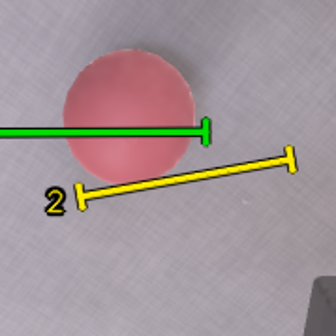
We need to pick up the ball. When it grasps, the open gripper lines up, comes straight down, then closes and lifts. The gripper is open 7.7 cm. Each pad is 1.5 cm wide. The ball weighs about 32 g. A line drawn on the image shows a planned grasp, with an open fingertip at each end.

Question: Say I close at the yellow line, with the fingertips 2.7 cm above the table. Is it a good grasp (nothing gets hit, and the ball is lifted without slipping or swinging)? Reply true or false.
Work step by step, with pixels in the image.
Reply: Open fingertips: (80, 196) and (290, 159)
Way in: clear.
The fingers overlap it by 1.2 cm from their tips.
They only catch its edge, so the first finger pushes it aside.
Answer: false
